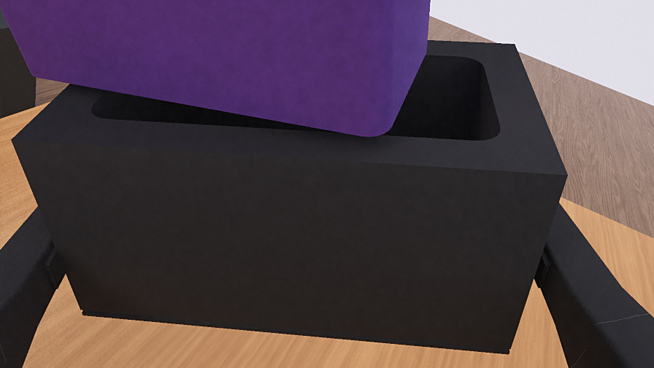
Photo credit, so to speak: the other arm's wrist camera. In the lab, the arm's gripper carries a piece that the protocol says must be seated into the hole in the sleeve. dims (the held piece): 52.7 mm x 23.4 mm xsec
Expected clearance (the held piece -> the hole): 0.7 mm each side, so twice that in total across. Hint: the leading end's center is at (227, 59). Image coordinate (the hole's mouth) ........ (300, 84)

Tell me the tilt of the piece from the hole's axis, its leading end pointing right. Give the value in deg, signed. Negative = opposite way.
4
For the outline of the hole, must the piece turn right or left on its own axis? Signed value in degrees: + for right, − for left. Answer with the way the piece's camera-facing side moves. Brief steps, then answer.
Across its leading end, its midline runs from (76, 36) to (410, 86)
Matched to the hole, that would run from (52, 57) to (416, 60)
So it's rolled about 14° left
Final answer: 14
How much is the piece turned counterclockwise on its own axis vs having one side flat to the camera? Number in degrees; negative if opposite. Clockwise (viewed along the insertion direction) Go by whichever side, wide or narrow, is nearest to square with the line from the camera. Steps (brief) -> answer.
Across its leading end, its midline runs from (76, 36) to (410, 86)
Square to the camera, that would run from (32, 90) to (405, 30)
So it's rolled about 33° clockwise
Final answer: -33
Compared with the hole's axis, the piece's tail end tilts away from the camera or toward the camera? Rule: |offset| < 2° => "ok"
Toward
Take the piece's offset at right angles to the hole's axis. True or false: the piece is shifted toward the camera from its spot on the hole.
False
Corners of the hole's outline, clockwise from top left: (150, 42), (481, 57), (504, 142), (81, 117)
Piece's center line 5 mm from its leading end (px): (220, 26)
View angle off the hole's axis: 63°
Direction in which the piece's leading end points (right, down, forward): [0.05, 0.74, 0.67]
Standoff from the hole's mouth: 3.8 mm
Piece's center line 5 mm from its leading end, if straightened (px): (223, 24)
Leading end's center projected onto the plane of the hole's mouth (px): (230, 83)
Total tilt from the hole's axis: 6°
